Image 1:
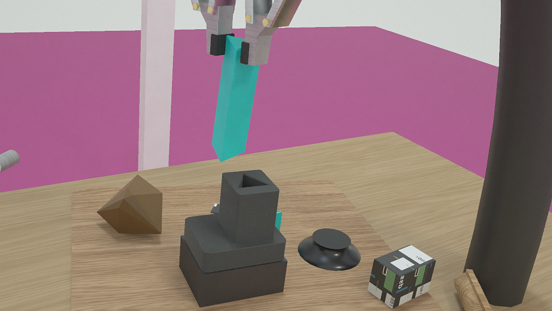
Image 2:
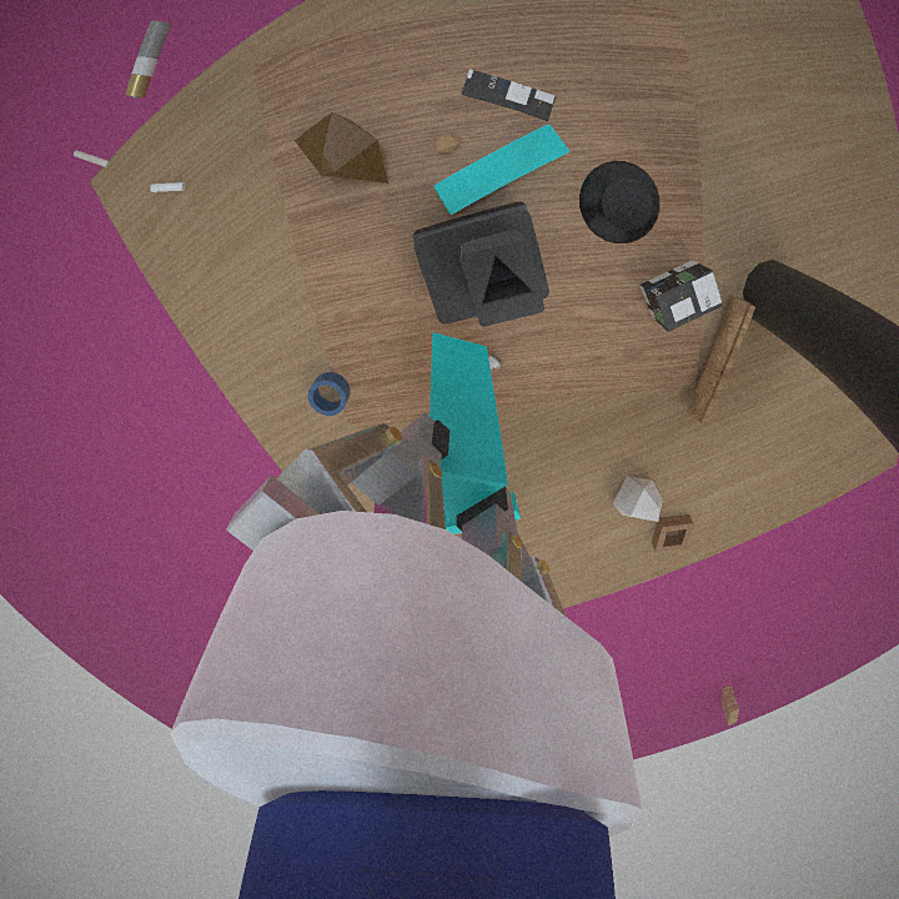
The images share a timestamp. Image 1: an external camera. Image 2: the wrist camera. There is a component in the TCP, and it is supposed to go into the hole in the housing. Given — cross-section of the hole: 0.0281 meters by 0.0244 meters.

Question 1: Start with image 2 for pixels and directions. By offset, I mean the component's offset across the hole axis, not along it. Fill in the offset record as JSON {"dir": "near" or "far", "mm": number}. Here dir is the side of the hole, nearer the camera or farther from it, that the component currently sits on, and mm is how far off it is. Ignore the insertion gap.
{"dir": "far", "mm": 22.2}

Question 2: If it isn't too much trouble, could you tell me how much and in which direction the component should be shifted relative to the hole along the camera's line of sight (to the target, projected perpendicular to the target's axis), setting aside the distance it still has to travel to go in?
22.2 mm toward the camera

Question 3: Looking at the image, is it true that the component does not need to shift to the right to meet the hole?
No

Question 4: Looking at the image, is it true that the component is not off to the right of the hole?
Yes

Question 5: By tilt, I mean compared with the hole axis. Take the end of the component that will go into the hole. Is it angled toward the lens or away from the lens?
Toward the lens

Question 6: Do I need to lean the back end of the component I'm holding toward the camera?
Yes.

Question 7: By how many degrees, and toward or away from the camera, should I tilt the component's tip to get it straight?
8 degrees, away from the camera.

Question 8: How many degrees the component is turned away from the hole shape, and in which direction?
26° counterclockwise

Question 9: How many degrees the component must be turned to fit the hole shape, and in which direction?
26° clockwise

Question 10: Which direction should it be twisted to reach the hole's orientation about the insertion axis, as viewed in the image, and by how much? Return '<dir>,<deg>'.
clockwise,26
